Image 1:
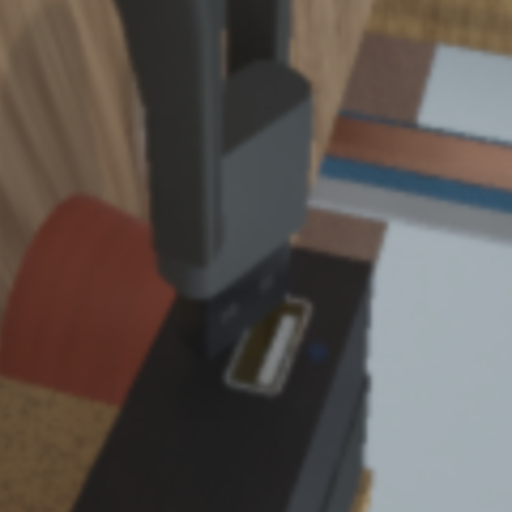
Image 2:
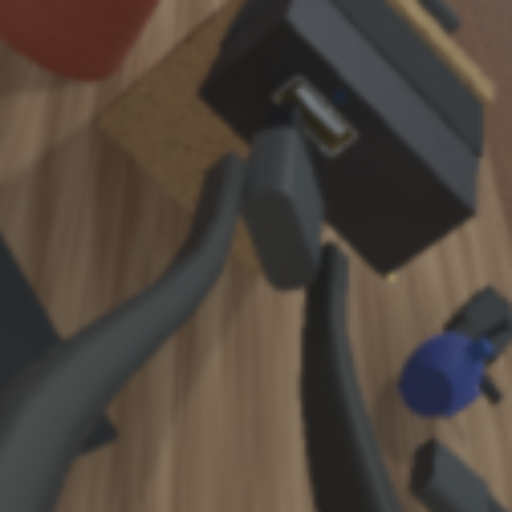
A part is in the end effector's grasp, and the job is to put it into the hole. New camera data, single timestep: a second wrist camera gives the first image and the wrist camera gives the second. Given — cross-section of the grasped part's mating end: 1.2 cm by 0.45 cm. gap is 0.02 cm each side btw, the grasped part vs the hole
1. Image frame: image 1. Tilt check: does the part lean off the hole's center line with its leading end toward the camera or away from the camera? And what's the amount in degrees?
away, 5.0°

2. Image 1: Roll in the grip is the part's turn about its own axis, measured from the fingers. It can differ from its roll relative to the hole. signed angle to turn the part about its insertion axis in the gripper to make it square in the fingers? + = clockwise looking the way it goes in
-27.2°

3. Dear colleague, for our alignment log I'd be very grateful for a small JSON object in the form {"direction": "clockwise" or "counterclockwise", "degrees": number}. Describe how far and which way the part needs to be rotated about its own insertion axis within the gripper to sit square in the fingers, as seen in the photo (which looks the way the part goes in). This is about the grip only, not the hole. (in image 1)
{"direction": "counterclockwise", "degrees": 27.2}

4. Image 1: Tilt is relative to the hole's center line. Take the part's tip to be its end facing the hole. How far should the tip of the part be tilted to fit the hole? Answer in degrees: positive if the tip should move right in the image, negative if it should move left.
+2.0°

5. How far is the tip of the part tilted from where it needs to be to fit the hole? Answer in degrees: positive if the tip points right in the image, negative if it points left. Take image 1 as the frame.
-2.0°

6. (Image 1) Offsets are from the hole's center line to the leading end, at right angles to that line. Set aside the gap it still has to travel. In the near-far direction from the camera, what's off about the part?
It's too far from the camera.

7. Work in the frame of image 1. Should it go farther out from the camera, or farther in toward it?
Farther in toward the camera, 1.5 mm.

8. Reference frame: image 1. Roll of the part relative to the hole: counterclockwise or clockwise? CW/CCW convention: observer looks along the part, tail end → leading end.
clockwise

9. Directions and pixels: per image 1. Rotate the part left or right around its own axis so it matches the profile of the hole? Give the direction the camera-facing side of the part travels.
right

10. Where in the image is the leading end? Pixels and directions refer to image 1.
x=232, y=319

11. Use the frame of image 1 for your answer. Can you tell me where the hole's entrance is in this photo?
x=269, y=342

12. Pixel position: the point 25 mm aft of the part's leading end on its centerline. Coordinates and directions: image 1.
x=233, y=148

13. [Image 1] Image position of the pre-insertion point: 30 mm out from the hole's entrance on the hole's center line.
x=265, y=116

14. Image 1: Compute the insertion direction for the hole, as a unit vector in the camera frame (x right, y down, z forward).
[0.02, 0.71, 0.71]

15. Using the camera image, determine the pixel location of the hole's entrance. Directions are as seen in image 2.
x=315, y=116

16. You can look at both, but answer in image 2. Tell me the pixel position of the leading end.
x=293, y=137

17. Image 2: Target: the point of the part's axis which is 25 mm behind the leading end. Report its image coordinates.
x=281, y=223

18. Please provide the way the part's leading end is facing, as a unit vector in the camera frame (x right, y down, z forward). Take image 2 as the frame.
[0.00, -0.43, 0.90]

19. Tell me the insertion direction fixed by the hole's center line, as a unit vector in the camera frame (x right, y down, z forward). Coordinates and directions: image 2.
[0.09, -0.42, 0.90]

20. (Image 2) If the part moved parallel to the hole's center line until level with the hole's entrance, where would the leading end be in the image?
x=295, y=130

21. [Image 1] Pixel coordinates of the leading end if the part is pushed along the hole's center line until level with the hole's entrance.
x=233, y=333

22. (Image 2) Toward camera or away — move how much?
3.4 mm toward the camera.
